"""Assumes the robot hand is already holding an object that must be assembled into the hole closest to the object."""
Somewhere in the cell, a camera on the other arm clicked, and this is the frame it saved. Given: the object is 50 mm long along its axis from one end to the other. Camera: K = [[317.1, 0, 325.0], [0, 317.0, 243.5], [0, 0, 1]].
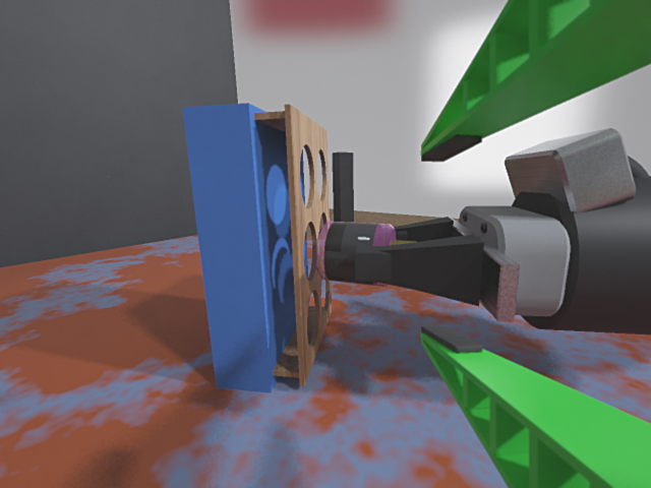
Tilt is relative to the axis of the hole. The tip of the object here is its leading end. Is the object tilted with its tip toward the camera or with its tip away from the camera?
It's tilted 9° with its tip away from the camera.

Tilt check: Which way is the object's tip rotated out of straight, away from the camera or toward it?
The tip is rotated 9° away from the camera.

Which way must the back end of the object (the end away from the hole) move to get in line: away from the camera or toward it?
Away from the camera

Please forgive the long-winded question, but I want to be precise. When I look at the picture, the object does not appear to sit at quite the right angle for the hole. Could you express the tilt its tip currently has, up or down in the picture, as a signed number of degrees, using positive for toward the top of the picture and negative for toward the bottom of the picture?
+4°

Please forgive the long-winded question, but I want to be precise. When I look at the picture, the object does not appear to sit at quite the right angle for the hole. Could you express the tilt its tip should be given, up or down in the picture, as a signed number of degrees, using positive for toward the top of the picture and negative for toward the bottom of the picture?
-4°

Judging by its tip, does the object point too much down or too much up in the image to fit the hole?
up
